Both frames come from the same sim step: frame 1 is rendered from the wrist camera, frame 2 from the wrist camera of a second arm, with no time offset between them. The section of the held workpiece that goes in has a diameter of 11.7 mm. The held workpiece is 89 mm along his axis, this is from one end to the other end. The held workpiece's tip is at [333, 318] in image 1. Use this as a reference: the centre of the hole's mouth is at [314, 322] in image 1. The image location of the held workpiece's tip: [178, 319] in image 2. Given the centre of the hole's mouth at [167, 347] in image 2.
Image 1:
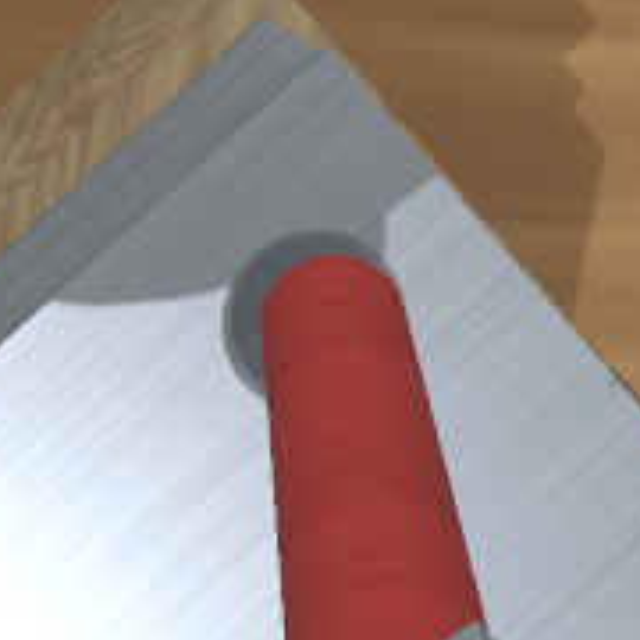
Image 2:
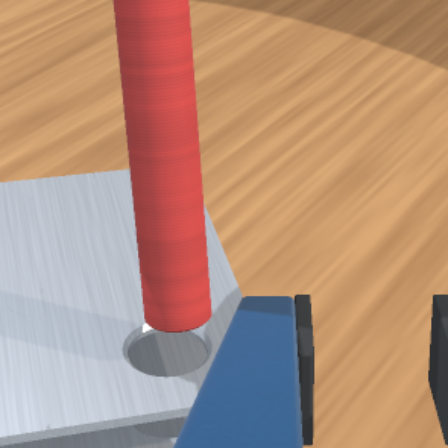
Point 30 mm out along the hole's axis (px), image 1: [409, 440]
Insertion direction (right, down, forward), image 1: [-0.14, -0.15, 0.98]
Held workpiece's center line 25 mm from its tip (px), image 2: [166, 183]
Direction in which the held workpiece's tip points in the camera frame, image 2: [0.04, 0.92, 0.39]
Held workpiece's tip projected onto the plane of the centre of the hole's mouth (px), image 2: [179, 351]
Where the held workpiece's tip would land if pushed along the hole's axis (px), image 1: [313, 295]
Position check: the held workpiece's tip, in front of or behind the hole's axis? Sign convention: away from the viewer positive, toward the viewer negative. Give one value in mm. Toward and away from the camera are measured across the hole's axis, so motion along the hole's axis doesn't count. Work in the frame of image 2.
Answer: -1.1
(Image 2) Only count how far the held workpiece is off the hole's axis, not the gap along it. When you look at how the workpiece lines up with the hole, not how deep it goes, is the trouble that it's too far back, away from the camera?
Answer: No
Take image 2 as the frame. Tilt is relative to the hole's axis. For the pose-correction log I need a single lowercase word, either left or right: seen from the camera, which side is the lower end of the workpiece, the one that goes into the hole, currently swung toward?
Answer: right
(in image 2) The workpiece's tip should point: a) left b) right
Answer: a
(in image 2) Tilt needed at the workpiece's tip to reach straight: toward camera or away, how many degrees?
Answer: Away, 12°
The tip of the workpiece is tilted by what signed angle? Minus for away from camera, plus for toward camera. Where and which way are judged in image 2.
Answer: +12°
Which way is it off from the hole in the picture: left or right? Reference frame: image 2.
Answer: Right
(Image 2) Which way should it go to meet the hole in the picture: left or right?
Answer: Left
